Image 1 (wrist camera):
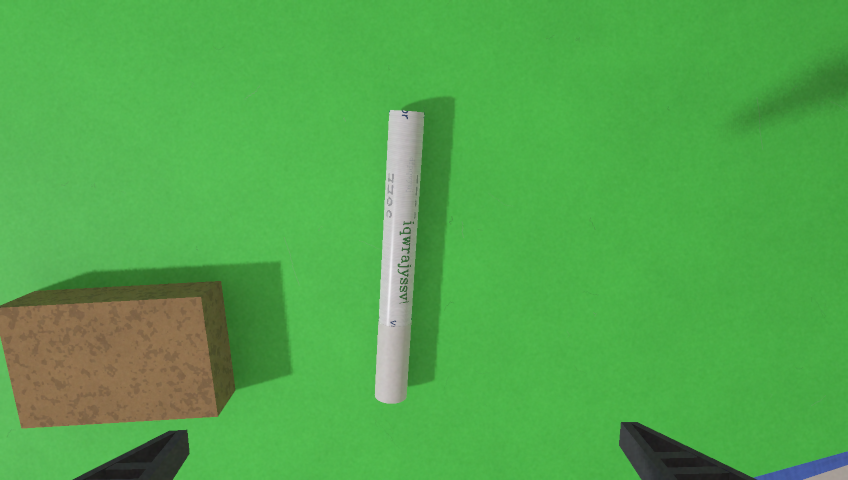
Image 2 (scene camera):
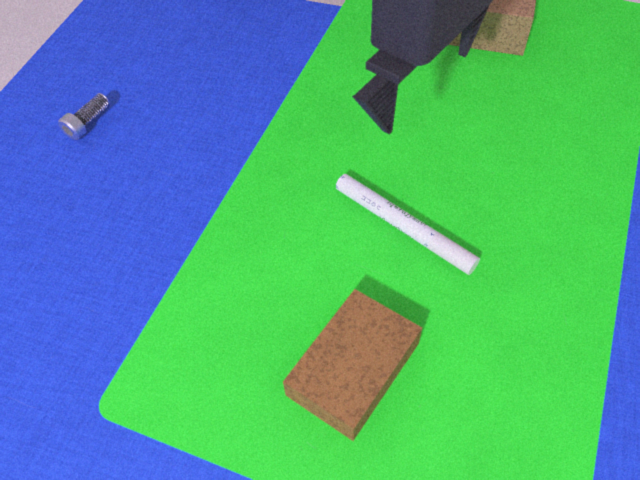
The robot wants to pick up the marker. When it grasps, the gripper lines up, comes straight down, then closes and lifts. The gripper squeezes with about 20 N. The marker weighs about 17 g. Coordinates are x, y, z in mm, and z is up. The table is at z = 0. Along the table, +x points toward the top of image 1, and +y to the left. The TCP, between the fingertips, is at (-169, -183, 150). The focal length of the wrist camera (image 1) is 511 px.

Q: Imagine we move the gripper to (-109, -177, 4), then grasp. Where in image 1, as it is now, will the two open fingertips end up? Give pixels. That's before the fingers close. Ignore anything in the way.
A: (295, 138) and (489, 138)

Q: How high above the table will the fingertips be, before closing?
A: 4 mm

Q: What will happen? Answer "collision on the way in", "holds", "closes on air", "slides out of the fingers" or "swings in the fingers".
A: holds

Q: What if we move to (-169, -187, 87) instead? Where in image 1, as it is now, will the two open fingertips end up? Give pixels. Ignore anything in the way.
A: (281, 328) and (554, 325)

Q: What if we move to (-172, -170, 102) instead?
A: (214, 356) and (514, 352)
